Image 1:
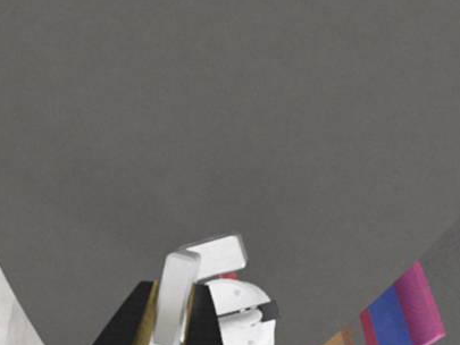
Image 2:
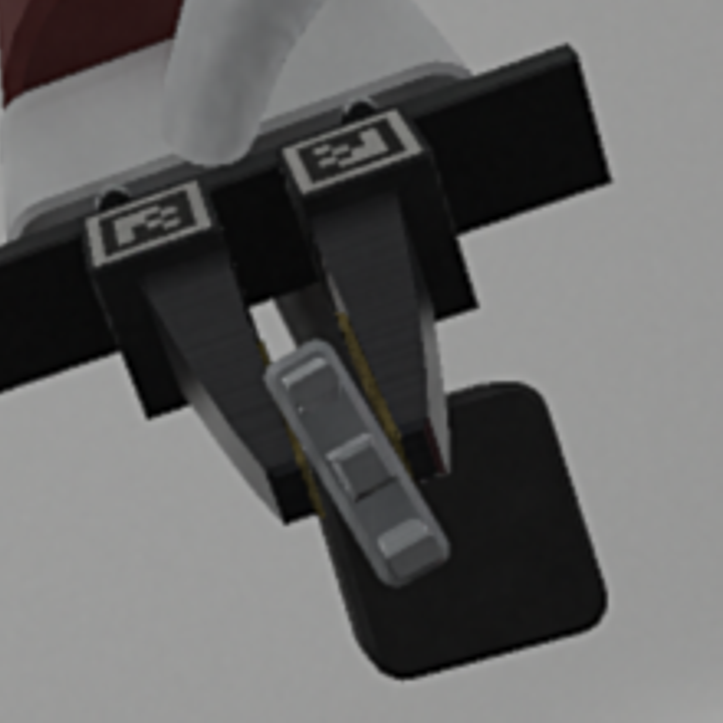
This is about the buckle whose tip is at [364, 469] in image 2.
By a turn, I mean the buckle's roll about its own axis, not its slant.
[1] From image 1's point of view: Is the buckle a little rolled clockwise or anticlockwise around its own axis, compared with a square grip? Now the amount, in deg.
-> Clockwise, 11°

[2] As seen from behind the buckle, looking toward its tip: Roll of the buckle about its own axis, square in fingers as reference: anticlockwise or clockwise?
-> Clockwise

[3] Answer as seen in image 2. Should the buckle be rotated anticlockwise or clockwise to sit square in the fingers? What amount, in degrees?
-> Clockwise, 11°

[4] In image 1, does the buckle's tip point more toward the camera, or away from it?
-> Away
